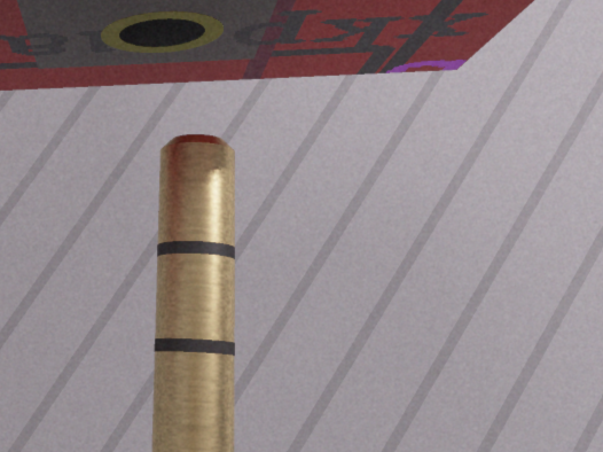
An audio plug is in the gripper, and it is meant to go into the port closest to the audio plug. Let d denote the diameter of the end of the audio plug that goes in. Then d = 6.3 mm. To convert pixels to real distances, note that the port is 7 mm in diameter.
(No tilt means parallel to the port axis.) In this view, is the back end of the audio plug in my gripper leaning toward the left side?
Yes

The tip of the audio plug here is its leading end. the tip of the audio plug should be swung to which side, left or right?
left

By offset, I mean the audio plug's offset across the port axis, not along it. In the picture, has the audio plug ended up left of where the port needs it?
No

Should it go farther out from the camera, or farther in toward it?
Farther in toward the camera, 6.7 mm.

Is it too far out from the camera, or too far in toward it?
Too far out from the camera, 6.7 mm.

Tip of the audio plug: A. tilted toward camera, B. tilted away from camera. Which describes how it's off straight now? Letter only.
B
